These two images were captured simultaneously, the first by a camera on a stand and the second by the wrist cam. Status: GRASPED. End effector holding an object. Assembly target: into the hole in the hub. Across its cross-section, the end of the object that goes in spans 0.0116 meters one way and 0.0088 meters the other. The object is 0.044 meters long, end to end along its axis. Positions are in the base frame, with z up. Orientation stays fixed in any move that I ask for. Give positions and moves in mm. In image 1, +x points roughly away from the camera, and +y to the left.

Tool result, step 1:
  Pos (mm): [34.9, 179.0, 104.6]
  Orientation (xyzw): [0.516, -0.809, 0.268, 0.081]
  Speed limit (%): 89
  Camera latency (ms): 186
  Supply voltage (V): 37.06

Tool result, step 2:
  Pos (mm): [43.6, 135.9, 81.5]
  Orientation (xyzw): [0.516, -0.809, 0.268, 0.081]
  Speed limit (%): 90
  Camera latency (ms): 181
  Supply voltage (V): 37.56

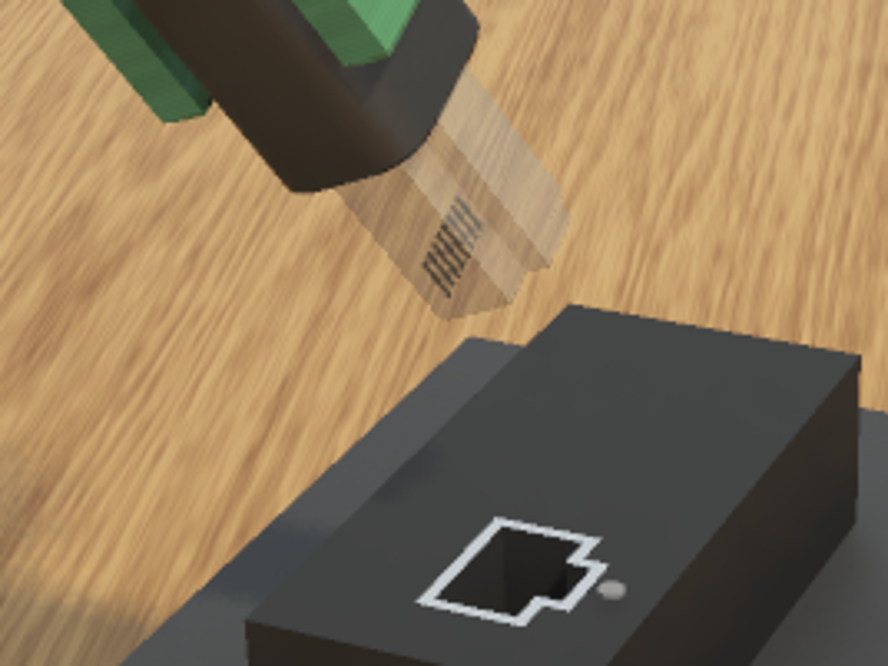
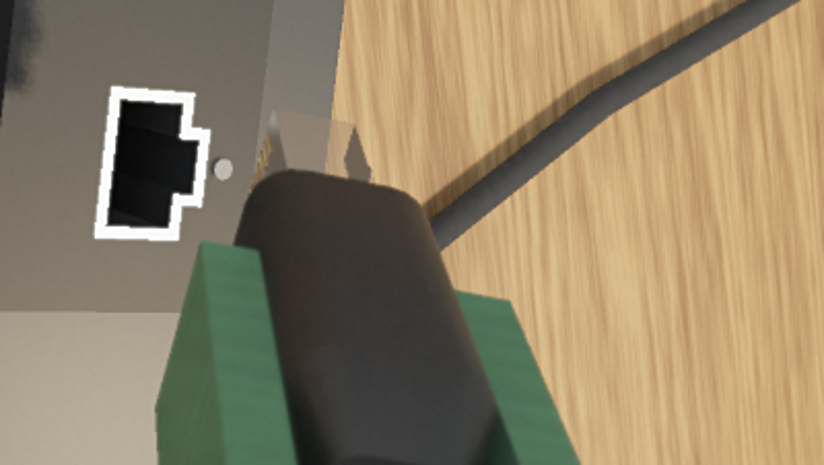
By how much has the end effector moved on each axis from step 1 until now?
[8.7, -43.1, -23.1]

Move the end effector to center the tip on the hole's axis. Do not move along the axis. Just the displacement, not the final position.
[-2.7, 0.4, 0.0]

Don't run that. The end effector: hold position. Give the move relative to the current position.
[0.0, 0.0, 0.0]
